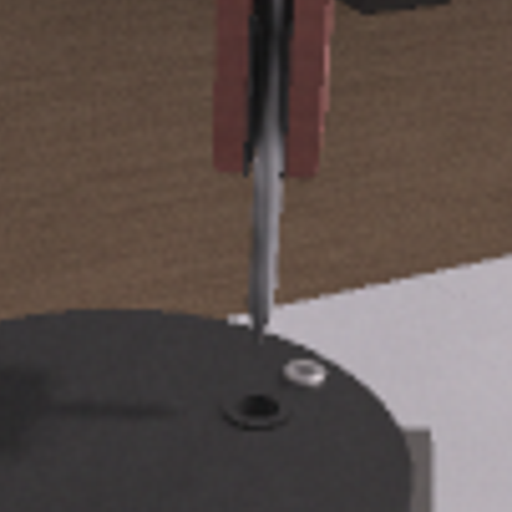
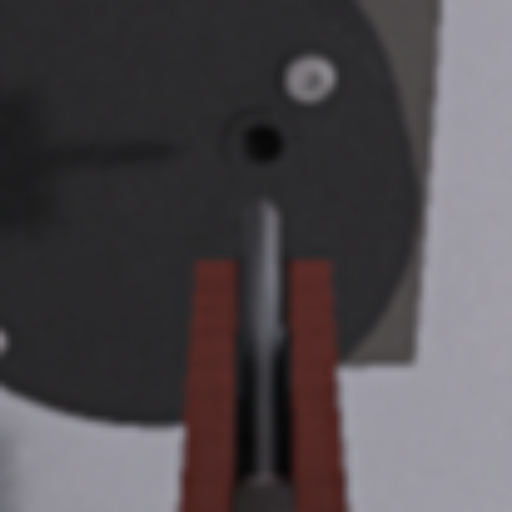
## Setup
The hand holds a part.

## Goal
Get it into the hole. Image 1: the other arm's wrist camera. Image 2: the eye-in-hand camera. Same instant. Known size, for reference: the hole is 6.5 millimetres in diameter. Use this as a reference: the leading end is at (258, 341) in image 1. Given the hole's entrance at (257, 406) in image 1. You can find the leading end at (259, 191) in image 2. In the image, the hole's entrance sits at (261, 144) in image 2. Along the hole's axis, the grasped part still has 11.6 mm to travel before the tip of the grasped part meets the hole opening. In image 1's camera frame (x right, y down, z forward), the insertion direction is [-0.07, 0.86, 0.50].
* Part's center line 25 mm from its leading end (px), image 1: (267, 183)
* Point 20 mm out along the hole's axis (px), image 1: (262, 287)
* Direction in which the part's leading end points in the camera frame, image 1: [-0.08, 0.86, 0.50]
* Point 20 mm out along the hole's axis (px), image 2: (261, 221)
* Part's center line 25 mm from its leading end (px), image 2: (261, 305)
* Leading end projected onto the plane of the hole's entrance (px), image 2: (259, 148)
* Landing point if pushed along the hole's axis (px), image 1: (254, 409)
